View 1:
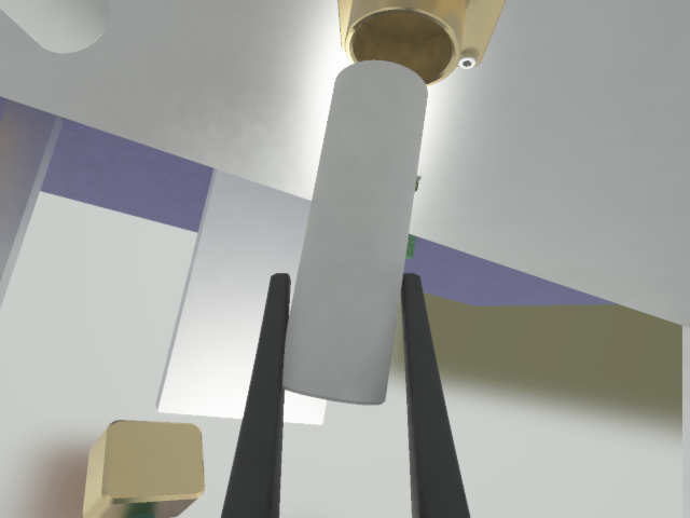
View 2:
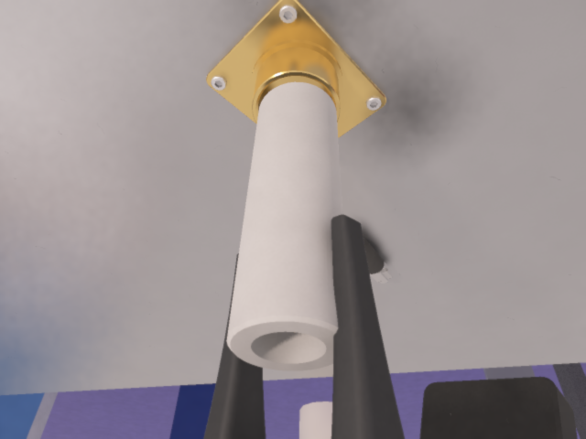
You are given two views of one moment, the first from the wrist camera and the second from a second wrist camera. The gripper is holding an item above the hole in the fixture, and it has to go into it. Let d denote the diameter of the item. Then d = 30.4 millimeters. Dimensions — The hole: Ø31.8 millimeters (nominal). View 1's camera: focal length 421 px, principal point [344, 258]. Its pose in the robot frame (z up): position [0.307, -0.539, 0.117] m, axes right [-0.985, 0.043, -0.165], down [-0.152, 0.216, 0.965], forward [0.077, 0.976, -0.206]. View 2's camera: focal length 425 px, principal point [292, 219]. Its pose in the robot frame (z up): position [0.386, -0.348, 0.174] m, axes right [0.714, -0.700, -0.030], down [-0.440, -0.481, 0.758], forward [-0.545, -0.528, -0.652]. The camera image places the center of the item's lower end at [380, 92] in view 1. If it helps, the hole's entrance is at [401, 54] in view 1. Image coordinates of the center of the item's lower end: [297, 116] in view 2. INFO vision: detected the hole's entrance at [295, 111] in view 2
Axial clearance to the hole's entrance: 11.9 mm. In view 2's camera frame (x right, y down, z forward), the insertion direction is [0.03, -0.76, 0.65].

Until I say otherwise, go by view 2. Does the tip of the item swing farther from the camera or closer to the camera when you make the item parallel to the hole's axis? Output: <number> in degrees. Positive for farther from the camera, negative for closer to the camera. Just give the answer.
0

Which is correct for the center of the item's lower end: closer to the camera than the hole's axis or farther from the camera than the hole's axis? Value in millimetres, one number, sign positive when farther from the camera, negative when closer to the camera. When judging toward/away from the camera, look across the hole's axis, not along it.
-5.9
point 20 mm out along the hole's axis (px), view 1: [392, 110]
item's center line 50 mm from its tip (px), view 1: [355, 240]
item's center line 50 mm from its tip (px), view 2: [293, 213]
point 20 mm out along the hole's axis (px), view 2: [294, 142]
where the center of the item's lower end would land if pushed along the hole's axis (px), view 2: [298, 99]
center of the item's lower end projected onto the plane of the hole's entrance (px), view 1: [386, 60]
